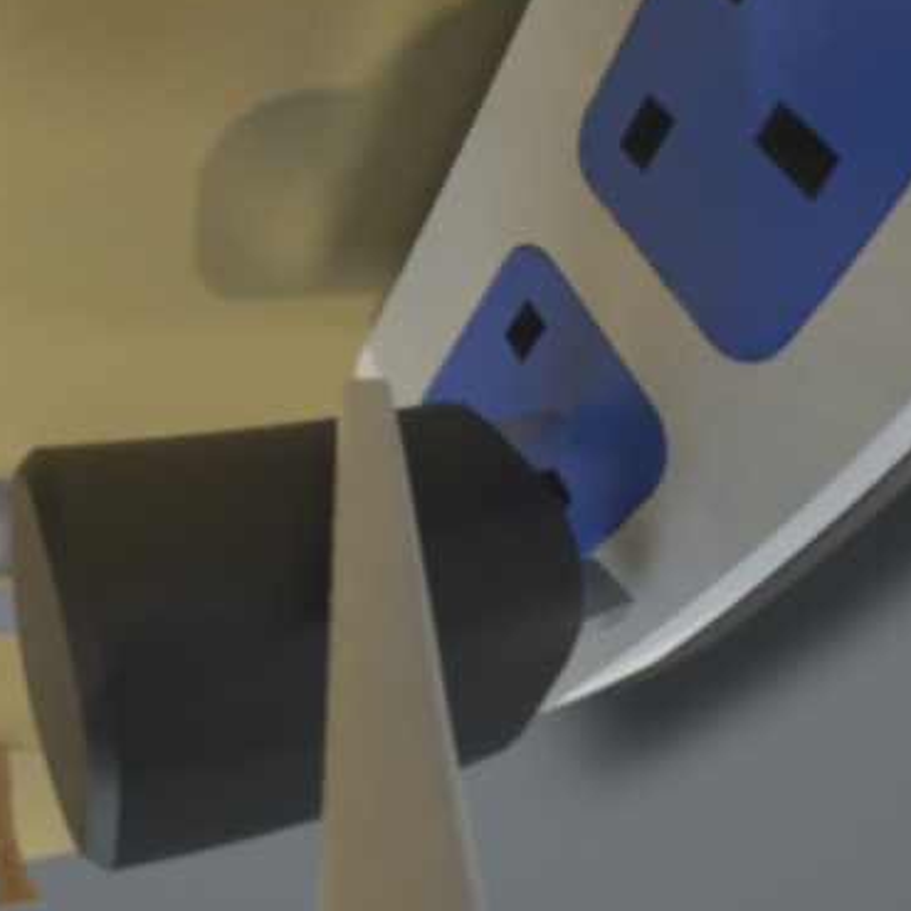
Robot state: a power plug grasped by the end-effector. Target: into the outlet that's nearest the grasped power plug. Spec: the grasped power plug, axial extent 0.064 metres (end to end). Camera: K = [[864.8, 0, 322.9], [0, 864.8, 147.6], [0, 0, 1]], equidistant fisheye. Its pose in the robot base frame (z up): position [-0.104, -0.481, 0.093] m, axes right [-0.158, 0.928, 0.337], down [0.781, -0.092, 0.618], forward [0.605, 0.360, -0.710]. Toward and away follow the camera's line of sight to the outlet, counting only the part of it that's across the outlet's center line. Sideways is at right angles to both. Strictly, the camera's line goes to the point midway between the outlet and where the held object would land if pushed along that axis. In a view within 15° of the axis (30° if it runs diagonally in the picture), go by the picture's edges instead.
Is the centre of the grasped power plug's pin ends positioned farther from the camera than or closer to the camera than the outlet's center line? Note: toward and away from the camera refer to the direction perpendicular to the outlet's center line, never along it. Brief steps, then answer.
Leading end at (574, 548), outlet at (521, 436)
Gap along the axis ≈ 1.6 mm
Pushed straight in, it lands at (584, 545)
Its miss has a component of 35.0 px closer to the camera
Scale that way ≈ 4.89 px/mm
Offset = 35.0 / 4.89 = 7.2 mm
So: Closer

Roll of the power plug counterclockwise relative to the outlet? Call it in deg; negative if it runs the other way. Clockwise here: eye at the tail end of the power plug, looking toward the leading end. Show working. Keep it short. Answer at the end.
Across its leading end, its midline runs from (522, 491) to (631, 610)
Matched to the outlet, that would run from (532, 475) to (618, 624)
So it's rolled about 16° counterclockwise
So: 16

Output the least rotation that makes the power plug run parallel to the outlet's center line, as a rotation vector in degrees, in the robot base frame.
[1, 0, 1]

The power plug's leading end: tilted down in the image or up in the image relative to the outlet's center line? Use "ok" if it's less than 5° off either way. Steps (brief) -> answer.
Leading end at (574, 548)
50 mm back along its center line: (185, 650)
If it were straight, that would be at (181, 645)
The difference has a component of 4.6 px down in the image
At about 9.84 px/mm, that's 4.6 / 9.84 = 0.5 mm
Its tail end leans asin(0.5 / 50) = 1° that way, so its leading end points up in the image
So: ok

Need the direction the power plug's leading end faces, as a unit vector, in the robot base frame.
[0.16, 0.99, -0.02]

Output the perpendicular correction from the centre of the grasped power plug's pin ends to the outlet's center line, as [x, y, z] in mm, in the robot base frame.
[0.1, 0.0, -17.7]

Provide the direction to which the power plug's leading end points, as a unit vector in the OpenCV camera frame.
[0.88, 0.03, 0.47]

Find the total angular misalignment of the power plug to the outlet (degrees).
1°
